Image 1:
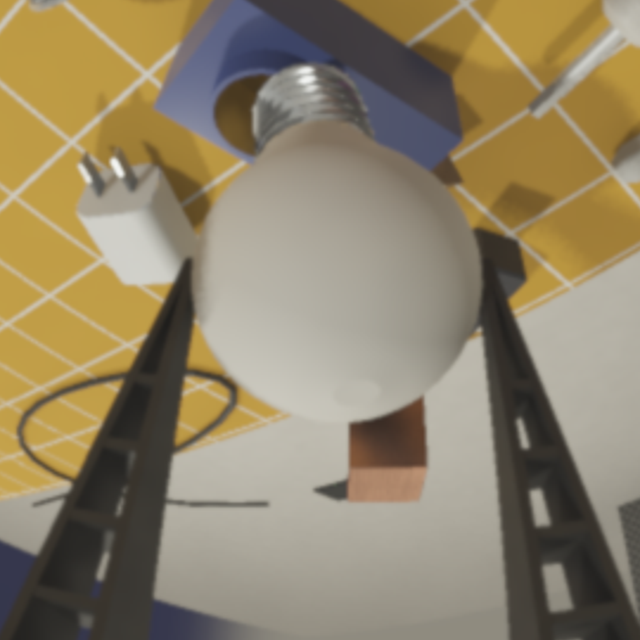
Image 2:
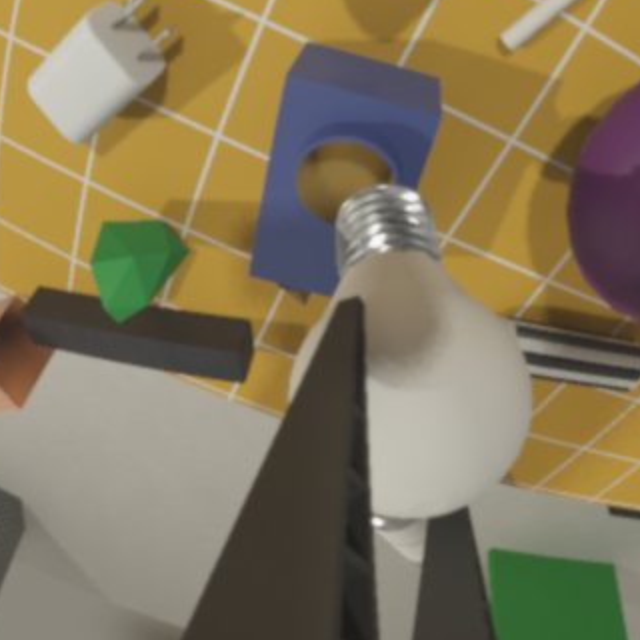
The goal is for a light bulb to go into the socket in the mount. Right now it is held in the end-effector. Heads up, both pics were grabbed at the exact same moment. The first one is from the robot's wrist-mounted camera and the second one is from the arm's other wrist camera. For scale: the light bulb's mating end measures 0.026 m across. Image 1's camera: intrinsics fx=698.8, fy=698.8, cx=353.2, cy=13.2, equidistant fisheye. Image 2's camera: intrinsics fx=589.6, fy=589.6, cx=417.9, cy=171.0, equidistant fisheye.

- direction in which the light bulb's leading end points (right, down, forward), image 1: [-0.14, -0.39, 0.91]
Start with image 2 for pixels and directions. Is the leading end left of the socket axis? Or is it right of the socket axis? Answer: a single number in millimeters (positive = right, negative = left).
11.6
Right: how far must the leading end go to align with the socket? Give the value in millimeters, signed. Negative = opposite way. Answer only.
-11.6
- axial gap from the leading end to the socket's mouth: 5.1 mm
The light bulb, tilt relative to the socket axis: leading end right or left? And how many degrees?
9.6 deg left
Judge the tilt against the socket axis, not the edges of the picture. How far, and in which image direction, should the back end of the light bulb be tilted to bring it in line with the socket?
9.6° to the left
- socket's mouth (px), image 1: [266, 118]
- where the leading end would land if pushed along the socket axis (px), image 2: [385, 210]
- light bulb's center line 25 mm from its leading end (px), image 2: [393, 289]
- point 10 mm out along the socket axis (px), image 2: [340, 206]
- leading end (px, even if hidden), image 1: [308, 109]
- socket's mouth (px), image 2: [345, 185]
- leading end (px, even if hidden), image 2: [383, 220]
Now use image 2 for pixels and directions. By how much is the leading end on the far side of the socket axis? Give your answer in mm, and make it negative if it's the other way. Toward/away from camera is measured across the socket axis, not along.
5.6
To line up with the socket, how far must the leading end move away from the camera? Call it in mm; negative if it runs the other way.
-5.6
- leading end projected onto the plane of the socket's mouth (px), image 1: [310, 96]
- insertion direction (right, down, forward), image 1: [0.01, -0.49, 0.87]
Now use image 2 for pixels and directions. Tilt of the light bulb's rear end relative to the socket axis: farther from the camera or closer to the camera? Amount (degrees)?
4.2 deg farther
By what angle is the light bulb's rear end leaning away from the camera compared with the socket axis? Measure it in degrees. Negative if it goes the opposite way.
4.2
